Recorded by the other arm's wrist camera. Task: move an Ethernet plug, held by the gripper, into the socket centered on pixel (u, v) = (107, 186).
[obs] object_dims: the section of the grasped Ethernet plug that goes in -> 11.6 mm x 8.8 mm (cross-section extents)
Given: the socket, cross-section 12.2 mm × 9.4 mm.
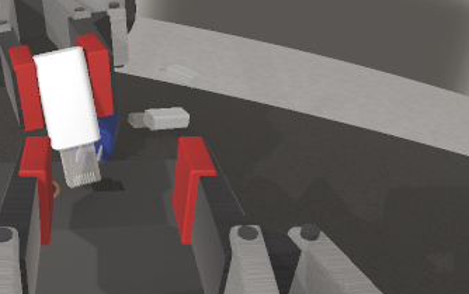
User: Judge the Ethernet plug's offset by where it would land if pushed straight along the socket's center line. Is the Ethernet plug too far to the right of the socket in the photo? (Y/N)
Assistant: N
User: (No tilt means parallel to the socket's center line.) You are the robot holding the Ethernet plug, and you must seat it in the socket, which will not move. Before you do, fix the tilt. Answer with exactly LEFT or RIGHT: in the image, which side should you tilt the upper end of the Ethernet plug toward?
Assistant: RIGHT
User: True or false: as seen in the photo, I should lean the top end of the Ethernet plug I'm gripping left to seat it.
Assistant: False
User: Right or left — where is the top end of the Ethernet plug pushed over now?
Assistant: It is pushed over to the left.
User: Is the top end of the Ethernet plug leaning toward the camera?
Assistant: No
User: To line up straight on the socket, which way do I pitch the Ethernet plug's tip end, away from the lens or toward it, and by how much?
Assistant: Away from the lens, 10.5°
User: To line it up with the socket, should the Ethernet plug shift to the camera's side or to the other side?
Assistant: the other side
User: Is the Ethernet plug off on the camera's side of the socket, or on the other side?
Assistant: the camera's side
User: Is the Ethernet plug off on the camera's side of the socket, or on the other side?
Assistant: the camera's side
